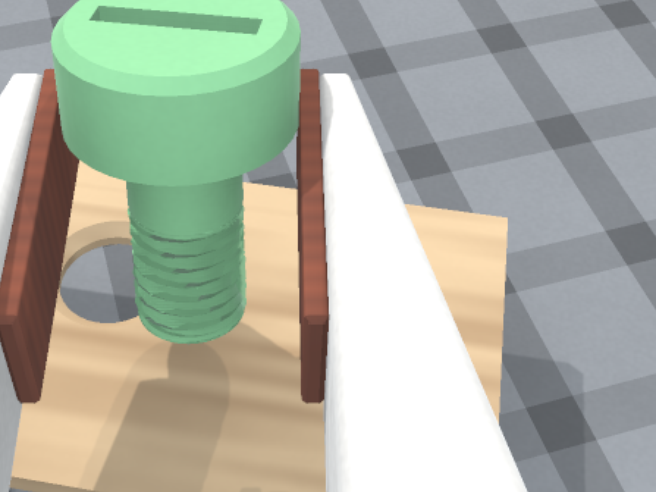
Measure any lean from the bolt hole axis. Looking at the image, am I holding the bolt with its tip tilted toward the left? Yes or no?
Yes

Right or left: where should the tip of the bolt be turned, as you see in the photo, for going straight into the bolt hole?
right

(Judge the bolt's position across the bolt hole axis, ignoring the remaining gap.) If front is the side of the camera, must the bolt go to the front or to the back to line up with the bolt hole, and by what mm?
To the back, 10.7 mm.

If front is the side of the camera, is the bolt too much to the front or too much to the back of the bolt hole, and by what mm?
Too much to the front, 10.7 mm.

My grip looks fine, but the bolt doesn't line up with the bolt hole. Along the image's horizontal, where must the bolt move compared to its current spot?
To the left of it.

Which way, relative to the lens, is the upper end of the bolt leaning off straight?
Away from the lens
